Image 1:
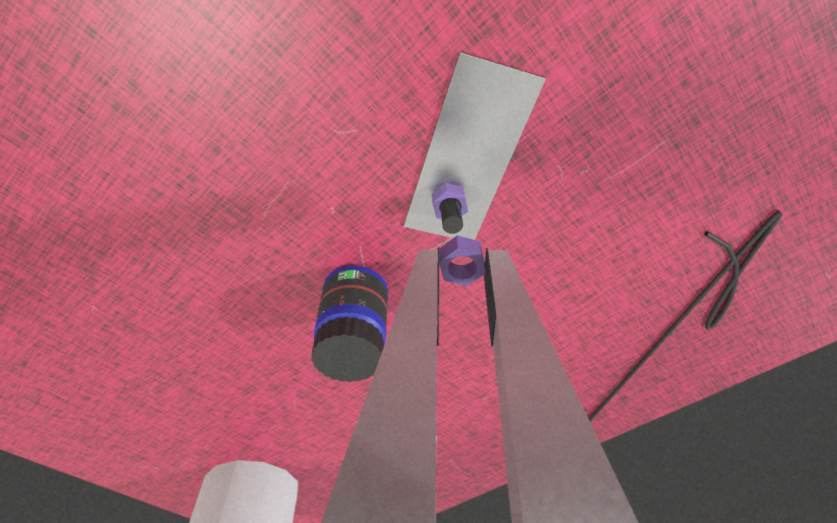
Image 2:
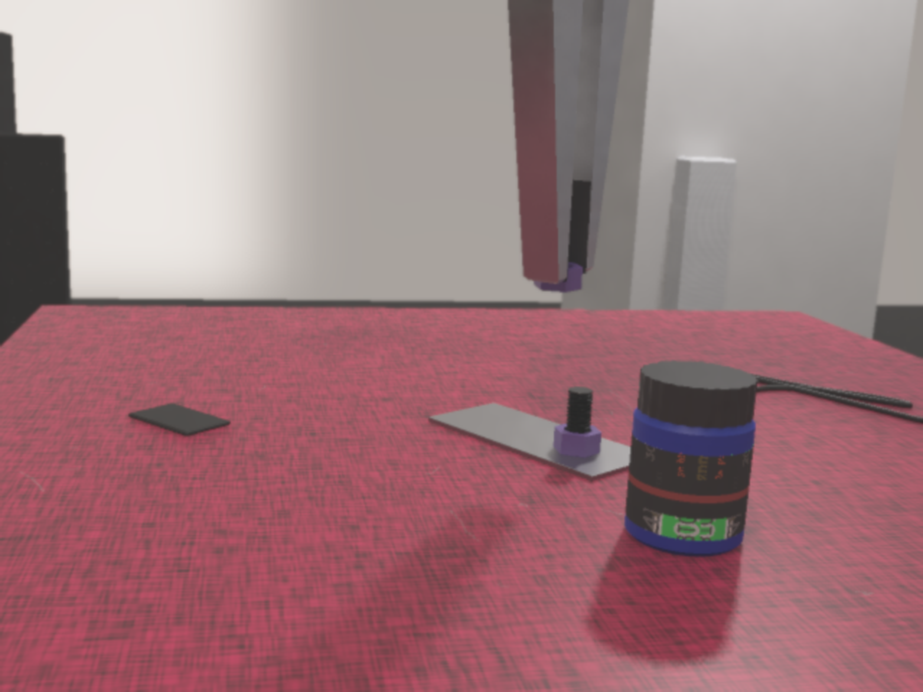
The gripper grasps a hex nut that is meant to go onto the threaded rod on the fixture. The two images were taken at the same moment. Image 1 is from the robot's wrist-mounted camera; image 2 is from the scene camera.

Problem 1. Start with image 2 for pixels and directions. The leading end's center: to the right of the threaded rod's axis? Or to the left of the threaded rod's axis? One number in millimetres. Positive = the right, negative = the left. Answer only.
-11
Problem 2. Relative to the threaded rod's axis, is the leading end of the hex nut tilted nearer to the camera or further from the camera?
further
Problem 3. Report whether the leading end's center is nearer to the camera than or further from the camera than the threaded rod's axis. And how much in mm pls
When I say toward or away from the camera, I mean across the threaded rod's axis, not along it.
5 mm further
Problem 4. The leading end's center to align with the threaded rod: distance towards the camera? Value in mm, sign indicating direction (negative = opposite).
5
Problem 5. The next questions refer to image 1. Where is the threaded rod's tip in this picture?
(452, 225)
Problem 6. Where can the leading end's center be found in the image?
(461, 254)
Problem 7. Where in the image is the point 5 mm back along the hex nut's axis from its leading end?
(462, 262)
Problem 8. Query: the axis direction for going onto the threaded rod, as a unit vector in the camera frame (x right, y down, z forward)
[-0.02, -0.62, 0.78]
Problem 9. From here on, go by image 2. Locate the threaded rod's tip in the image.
(580, 389)
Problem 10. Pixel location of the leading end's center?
(557, 287)
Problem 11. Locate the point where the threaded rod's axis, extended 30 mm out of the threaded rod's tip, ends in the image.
(586, 312)
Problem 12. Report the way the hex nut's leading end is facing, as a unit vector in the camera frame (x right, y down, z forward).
[-0.02, 0.96, 0.27]
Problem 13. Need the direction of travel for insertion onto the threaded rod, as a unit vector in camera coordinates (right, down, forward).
[-0.04, 0.97, 0.22]
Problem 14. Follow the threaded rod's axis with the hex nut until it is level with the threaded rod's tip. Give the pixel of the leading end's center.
(551, 384)
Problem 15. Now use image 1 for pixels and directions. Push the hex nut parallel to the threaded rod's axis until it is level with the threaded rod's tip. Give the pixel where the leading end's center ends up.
(454, 202)
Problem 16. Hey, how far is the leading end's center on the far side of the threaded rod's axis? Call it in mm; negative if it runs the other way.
-12
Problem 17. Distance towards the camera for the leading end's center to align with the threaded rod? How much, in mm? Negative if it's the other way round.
-12
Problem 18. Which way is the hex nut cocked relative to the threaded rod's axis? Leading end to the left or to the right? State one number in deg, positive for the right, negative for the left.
3
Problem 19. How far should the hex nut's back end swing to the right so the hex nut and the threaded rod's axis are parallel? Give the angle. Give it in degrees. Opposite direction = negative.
3
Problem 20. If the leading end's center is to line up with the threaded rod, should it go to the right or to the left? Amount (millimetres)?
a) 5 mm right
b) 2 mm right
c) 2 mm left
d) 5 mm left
c
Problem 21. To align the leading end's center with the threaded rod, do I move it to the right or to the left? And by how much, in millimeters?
2 mm left
